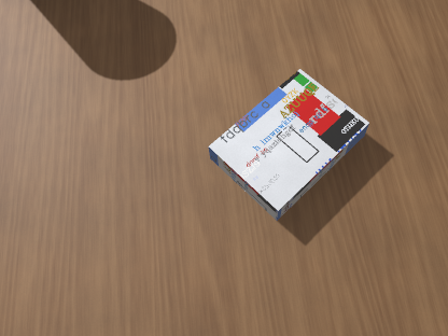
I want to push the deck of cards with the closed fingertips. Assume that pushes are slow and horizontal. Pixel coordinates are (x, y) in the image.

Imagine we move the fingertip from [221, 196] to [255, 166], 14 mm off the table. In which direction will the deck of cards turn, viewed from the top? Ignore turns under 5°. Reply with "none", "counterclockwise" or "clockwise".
none
